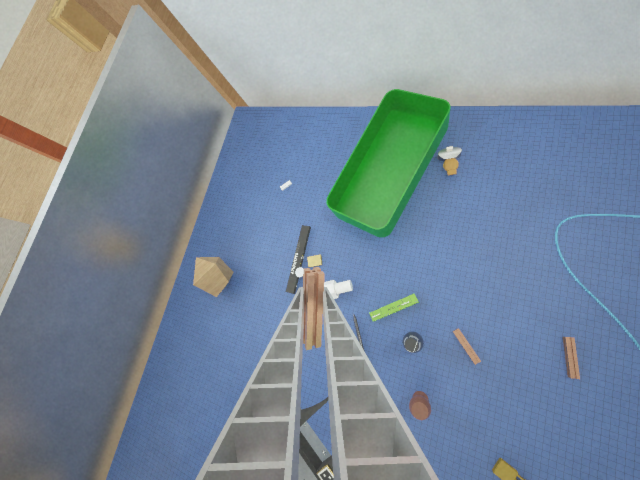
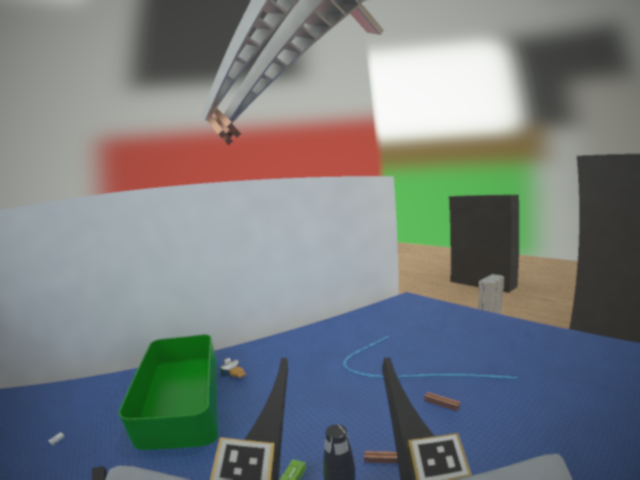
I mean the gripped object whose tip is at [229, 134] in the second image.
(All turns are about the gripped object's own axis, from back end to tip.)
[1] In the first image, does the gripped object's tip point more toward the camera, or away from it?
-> away
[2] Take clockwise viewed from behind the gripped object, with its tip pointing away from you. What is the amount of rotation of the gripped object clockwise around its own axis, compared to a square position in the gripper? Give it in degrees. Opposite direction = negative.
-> -18
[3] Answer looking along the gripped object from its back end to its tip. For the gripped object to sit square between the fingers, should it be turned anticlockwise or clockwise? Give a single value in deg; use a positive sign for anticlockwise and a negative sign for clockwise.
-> -18
